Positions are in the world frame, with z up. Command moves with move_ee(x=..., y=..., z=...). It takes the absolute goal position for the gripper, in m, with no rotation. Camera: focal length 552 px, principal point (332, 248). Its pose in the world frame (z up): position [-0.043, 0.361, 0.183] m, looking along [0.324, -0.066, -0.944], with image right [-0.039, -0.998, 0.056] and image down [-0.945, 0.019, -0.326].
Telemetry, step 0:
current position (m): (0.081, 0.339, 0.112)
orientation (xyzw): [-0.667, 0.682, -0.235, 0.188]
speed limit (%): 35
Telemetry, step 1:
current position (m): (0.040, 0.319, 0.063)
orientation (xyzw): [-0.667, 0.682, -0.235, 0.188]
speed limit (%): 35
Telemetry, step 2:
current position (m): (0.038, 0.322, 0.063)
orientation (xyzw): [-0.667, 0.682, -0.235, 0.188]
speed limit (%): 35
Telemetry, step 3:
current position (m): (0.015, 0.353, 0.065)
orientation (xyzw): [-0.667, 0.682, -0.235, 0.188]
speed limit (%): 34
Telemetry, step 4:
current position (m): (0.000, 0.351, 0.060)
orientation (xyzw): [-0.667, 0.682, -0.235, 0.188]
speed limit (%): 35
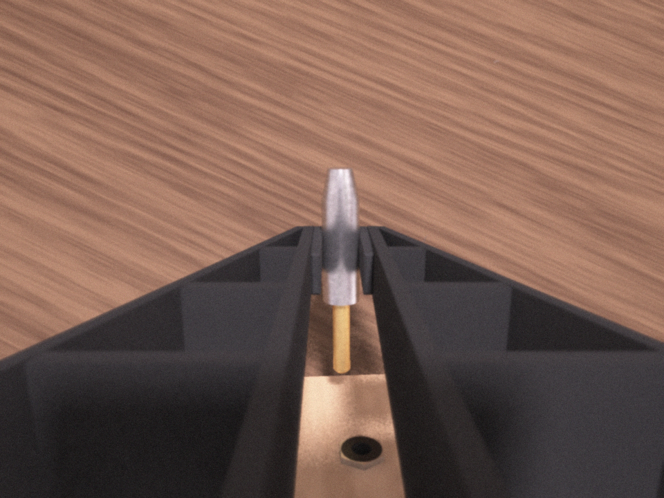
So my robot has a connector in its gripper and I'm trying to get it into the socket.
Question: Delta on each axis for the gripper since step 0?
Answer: (-0.081, 0.012, -0.052)
